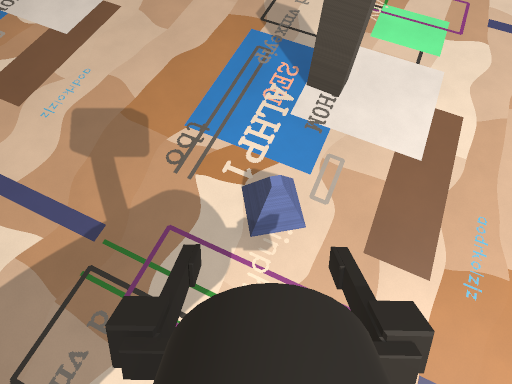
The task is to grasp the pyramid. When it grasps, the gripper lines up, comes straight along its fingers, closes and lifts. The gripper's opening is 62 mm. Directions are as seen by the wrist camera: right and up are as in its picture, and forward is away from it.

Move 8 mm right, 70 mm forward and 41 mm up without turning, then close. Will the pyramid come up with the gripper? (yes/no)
yes

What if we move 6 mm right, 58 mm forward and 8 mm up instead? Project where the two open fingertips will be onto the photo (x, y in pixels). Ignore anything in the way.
[226, 225] and [318, 227]

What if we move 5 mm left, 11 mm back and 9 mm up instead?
[184, 238] and [323, 241]

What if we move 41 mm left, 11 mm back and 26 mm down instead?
[105, 316] and [244, 319]

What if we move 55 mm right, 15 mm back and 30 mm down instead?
[321, 329] and [463, 332]
